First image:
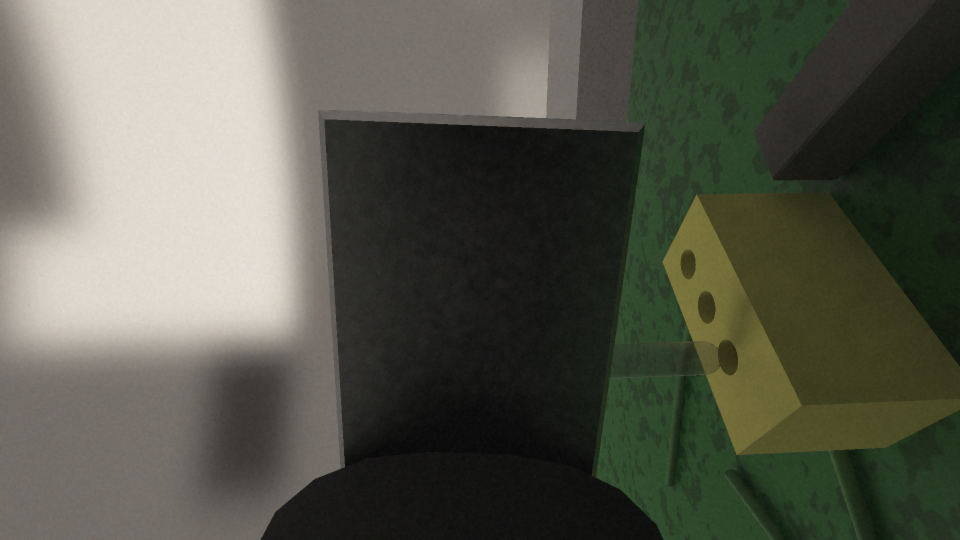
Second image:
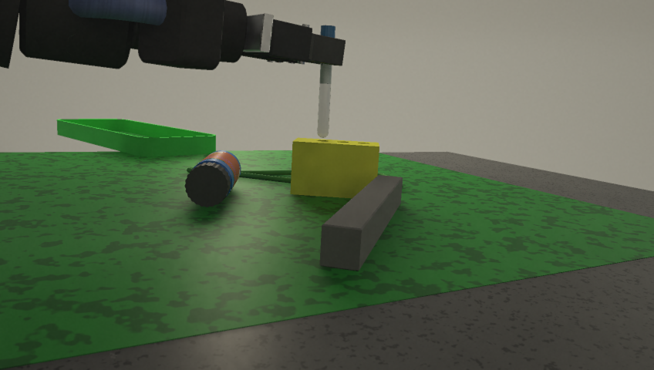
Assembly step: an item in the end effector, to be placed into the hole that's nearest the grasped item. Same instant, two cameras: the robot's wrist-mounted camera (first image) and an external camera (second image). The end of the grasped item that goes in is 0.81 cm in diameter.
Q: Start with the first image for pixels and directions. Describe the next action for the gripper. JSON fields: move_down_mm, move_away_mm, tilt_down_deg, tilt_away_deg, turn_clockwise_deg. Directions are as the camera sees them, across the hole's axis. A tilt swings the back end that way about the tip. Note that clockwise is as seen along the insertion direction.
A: {"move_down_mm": 0.1, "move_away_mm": 0.1, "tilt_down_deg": 0, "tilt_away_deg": 0, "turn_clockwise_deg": 0}
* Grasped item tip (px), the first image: [719, 357]
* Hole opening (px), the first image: [727, 357]
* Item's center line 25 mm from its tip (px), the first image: [619, 361]
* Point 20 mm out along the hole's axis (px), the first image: [648, 360]
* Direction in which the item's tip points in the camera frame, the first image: [1.00, -0.02, 0.07]
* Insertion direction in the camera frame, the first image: [1.00, -0.02, 0.06]
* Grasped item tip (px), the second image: [322, 137]
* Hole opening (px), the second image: [322, 140]
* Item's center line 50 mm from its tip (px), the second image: [326, 66]
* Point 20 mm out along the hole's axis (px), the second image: [323, 112]
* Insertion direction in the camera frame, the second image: [-0.05, 0.98, 0.18]
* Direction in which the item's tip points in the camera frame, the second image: [-0.05, 0.98, 0.18]
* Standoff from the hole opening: 2 mm
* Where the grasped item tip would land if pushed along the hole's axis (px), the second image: [322, 140]
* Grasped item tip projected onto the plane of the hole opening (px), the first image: [727, 357]
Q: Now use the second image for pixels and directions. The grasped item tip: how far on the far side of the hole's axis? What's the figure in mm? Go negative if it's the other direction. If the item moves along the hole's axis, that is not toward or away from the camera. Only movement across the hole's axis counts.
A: 0
